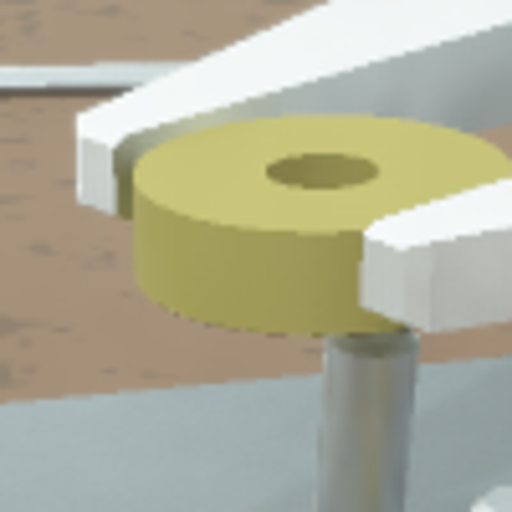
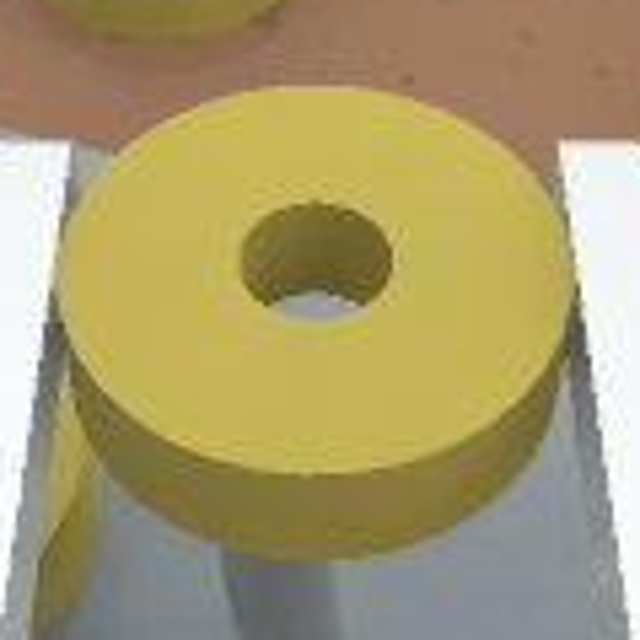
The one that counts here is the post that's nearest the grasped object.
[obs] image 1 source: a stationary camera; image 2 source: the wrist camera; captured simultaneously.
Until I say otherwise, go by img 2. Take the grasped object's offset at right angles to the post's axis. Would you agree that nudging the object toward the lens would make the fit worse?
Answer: No
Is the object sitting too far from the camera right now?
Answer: Yes
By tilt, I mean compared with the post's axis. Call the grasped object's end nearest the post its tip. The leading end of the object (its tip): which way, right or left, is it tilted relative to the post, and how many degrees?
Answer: Left, 5°
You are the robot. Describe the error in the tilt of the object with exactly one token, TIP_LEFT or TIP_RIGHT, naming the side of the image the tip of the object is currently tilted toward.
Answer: TIP_LEFT
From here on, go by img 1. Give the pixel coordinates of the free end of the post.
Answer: (373, 327)
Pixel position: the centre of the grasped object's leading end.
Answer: (322, 273)
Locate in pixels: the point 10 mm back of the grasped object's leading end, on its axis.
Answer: (322, 177)
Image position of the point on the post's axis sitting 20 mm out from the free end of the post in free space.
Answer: (388, 138)
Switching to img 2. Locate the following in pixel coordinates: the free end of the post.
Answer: (248, 412)
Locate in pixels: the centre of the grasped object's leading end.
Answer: (315, 350)
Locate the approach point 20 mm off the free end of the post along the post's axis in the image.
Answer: (215, 243)
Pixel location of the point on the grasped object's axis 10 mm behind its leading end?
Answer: (315, 265)
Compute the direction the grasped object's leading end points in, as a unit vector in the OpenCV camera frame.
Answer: [0.00, 0.74, 0.67]
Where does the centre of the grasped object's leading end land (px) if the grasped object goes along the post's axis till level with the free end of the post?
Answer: (320, 384)
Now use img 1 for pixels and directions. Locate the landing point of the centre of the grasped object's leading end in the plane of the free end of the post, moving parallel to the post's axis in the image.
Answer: (319, 313)
